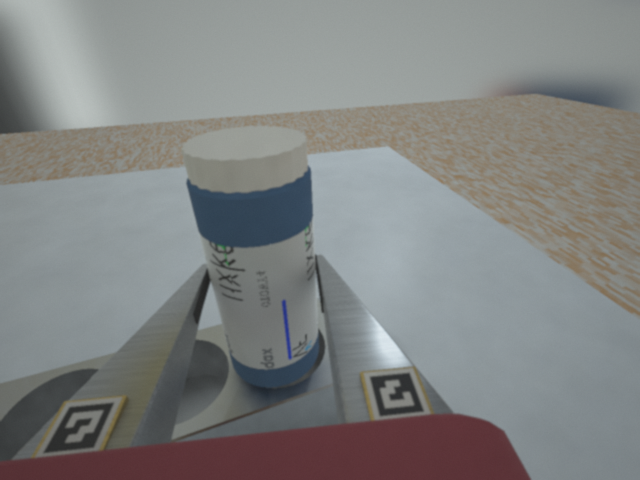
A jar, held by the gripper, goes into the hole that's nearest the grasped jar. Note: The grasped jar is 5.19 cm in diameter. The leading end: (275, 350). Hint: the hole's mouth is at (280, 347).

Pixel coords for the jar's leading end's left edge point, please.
(235, 358)
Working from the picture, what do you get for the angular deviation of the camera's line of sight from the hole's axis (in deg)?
41
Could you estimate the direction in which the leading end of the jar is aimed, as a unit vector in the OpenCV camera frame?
[0.03, 0.85, 0.53]
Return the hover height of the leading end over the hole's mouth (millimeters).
0.6
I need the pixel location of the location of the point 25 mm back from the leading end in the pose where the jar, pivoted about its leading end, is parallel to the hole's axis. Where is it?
(271, 320)
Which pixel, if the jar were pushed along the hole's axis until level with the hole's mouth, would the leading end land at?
(275, 351)
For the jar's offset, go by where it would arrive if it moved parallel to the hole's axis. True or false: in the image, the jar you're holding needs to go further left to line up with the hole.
False
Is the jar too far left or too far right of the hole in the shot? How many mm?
Left, 2.8 mm
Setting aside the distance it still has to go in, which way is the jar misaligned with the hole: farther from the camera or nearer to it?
Nearer
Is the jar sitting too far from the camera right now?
No
